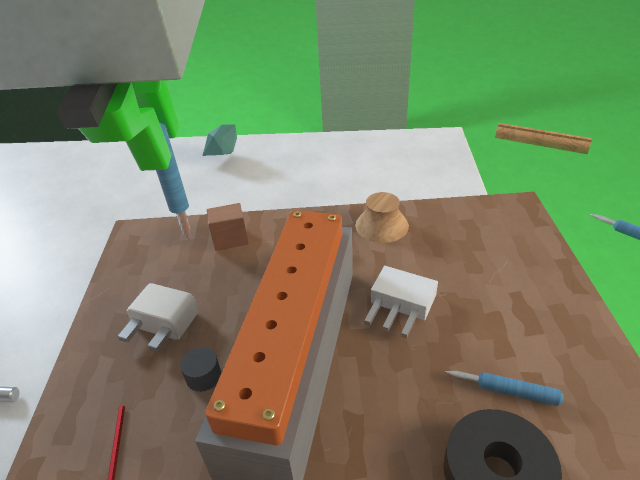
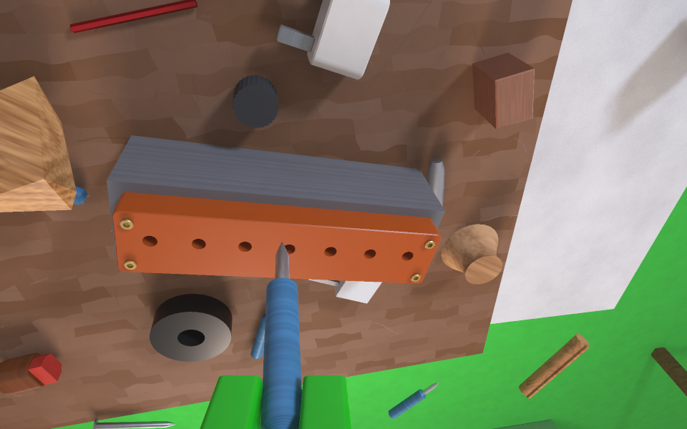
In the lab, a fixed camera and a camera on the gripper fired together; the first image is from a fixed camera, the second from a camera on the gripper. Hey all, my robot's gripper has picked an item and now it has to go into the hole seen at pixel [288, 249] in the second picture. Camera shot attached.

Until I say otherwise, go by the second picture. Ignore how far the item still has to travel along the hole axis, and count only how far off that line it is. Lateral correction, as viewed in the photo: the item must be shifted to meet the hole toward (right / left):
Right

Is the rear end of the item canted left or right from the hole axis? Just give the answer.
left

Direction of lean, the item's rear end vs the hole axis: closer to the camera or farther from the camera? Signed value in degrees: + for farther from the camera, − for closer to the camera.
0

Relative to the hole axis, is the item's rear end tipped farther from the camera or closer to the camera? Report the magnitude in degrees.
0°

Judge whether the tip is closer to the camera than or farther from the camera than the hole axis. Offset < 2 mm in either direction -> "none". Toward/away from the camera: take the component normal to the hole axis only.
closer

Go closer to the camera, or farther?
Farther.
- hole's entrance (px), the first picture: (281,295)
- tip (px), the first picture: (189,240)
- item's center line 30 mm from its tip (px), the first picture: (173,189)
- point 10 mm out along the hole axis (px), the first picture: (279,282)
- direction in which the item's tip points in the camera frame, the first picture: [0.05, 0.73, 0.69]
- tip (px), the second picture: (282,242)
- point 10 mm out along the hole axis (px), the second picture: (290,264)
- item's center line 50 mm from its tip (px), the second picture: (282,383)
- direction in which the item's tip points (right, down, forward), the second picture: [-0.12, -0.59, 0.80]
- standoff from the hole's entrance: 42 mm
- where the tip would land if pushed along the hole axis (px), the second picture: (277,176)
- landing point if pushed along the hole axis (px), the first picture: (207,300)
